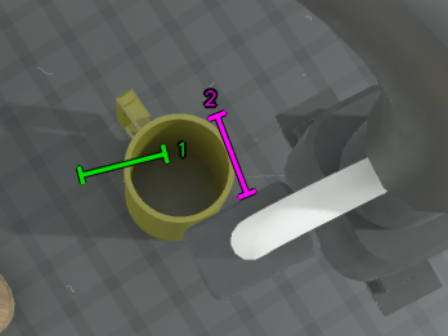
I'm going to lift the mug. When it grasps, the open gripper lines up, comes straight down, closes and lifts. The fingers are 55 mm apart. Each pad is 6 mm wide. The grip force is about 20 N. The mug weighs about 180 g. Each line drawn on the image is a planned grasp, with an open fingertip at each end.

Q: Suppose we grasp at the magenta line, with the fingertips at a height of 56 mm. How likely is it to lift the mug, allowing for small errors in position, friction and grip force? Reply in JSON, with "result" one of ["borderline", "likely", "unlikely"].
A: {"result": "unlikely"}
